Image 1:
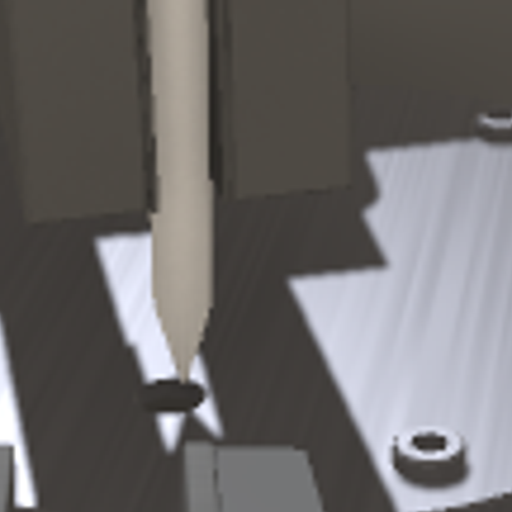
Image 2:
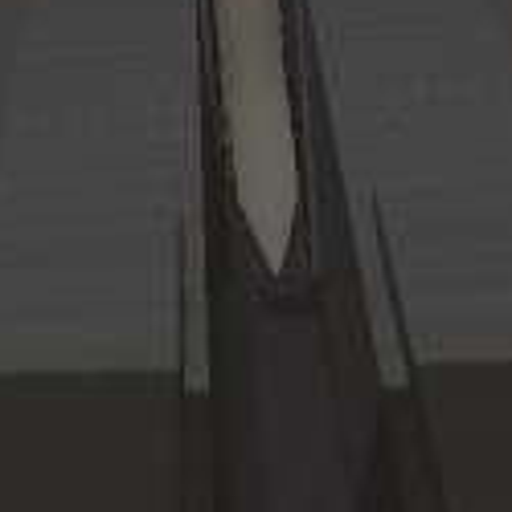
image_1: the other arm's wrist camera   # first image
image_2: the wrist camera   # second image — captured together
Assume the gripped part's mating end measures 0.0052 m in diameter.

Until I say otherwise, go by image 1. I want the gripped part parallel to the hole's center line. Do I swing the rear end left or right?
left
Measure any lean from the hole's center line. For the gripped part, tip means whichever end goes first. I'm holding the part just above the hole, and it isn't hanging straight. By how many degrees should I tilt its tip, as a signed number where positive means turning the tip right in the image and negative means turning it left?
2°
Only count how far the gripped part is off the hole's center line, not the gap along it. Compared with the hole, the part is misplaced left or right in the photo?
Right
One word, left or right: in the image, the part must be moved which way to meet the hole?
left
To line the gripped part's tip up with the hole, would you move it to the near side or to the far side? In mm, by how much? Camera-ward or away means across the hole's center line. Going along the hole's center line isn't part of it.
1 mm to the far side
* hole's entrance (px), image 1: (170, 396)
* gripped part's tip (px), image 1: (184, 379)
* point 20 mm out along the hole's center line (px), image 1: (159, 195)
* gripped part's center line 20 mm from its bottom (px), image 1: (179, 175)
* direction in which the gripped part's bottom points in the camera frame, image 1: [0.03, 0.88, 0.48]
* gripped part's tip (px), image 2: (276, 271)
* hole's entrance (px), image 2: (291, 295)
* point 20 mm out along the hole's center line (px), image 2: (277, 93)
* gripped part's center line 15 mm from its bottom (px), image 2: (260, 121)
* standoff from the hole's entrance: 2 mm
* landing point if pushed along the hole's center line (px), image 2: (278, 291)
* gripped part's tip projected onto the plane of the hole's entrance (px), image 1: (185, 399)
